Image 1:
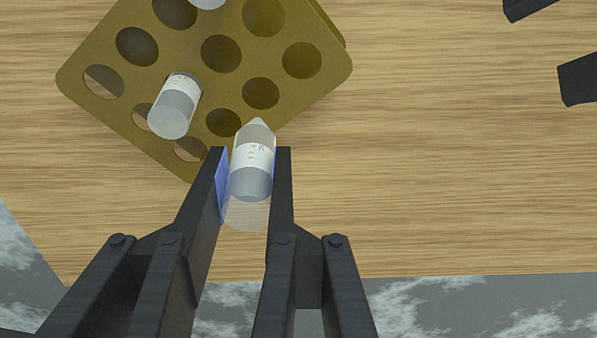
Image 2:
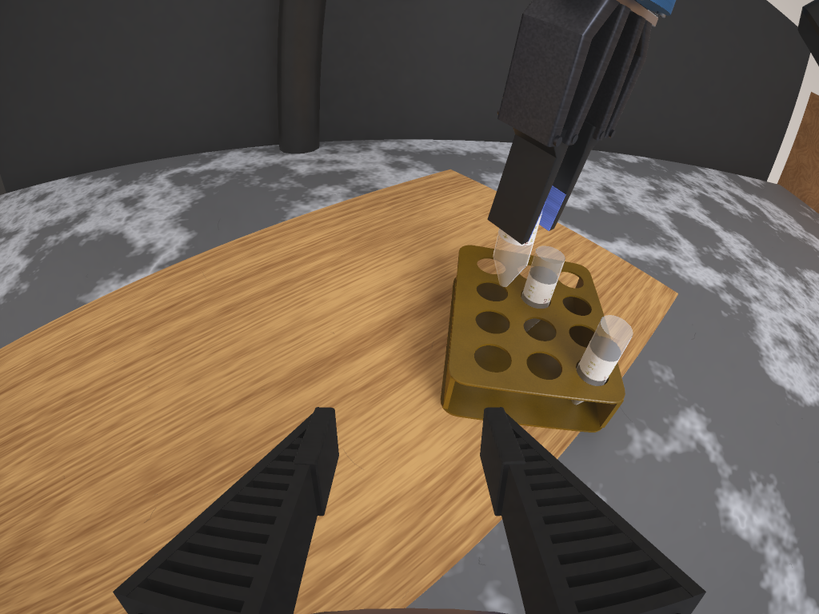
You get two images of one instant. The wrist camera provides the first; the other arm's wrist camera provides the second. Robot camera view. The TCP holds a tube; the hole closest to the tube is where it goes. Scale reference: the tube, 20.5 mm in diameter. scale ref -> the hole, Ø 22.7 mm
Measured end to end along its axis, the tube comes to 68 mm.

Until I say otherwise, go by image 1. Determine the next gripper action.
It's lined up and straight, so guide it straight in.
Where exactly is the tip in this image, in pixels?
[257, 121]
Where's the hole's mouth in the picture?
[260, 94]
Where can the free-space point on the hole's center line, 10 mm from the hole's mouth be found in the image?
[259, 102]
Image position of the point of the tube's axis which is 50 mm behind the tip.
[250, 184]
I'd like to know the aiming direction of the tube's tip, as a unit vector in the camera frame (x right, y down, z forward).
[-0.03, -0.64, 0.77]
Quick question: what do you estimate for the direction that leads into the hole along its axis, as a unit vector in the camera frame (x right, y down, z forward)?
[-0.03, -0.64, 0.77]
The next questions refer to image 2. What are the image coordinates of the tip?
[503, 284]
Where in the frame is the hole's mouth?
[492, 321]
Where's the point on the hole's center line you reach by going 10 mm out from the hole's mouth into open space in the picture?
[496, 309]
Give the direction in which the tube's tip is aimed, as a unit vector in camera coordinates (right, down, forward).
[-0.08, 0.76, 0.65]
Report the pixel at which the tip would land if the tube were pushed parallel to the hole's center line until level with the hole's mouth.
[493, 321]
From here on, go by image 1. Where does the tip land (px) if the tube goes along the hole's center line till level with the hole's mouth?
[260, 94]
